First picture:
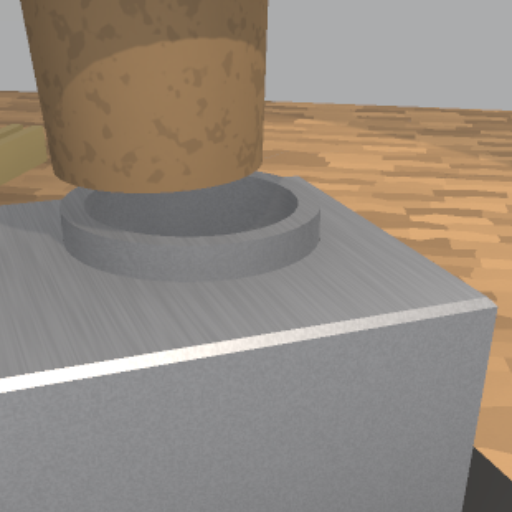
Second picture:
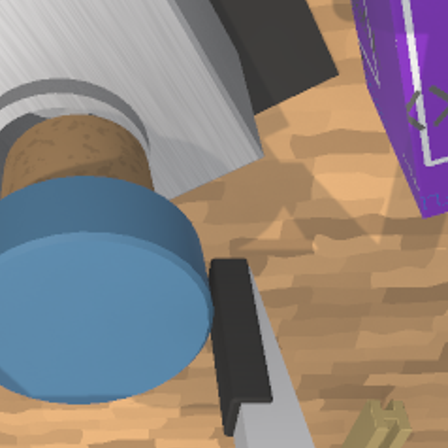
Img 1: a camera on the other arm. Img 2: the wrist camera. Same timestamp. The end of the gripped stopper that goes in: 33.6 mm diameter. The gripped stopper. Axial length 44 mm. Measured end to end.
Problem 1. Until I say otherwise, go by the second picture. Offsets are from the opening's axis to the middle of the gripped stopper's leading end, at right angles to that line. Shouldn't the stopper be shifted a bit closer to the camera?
No
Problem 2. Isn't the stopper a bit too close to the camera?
Yes
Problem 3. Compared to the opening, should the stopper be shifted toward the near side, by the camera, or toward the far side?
Toward the far side, 4.6 mm.
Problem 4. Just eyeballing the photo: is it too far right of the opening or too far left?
It's too far right.
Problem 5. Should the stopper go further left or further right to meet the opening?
left
